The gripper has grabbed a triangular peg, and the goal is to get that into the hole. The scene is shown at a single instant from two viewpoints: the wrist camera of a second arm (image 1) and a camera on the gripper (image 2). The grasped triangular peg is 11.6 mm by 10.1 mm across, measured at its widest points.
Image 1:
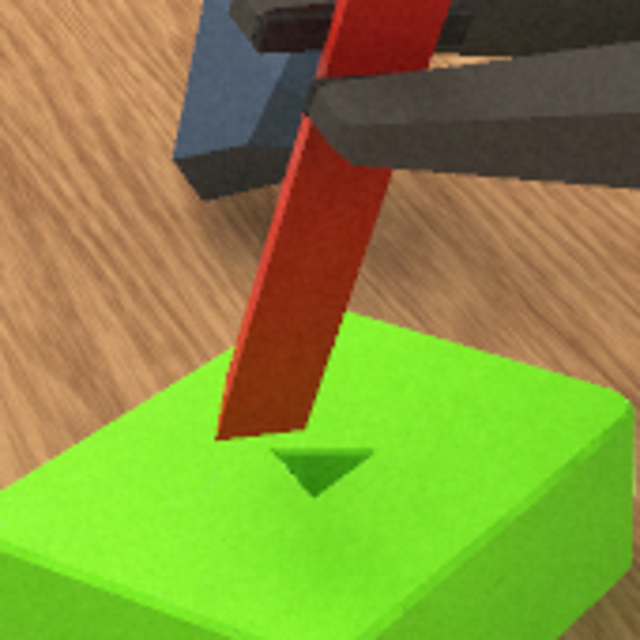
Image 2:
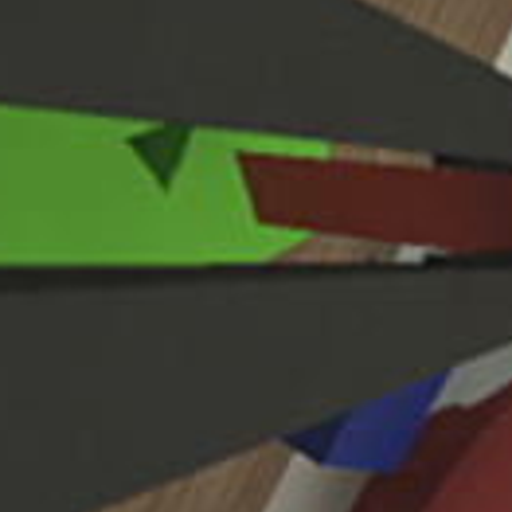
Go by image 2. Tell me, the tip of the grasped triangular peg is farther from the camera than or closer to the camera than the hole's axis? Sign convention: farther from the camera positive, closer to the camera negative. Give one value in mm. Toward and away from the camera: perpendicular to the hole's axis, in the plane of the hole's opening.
8.3

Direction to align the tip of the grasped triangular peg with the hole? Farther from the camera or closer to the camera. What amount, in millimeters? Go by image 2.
8.3 mm closer

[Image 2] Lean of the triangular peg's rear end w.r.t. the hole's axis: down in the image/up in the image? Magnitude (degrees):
15 degrees up

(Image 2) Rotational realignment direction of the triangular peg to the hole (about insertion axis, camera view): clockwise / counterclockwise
counterclockwise

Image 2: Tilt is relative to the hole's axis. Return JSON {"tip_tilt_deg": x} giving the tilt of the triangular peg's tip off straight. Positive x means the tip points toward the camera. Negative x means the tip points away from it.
{"tip_tilt_deg": -16}

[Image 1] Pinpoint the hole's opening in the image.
(320, 464)

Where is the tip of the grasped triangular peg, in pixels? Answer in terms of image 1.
(248, 416)

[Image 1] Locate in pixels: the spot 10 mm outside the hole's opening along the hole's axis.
(314, 392)

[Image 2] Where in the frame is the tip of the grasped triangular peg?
(263, 178)

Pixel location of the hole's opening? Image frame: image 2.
(167, 148)

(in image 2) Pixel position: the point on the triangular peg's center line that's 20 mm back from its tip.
(365, 189)

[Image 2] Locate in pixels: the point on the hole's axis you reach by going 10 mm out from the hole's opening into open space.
(220, 177)

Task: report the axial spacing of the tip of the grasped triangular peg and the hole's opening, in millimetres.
9.7

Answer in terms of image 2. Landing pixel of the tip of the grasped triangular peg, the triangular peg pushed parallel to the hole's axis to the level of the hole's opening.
(214, 151)

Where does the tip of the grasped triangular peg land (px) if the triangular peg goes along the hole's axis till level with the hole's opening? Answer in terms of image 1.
(256, 486)

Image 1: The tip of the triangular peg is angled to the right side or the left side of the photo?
It is angled to the left side.
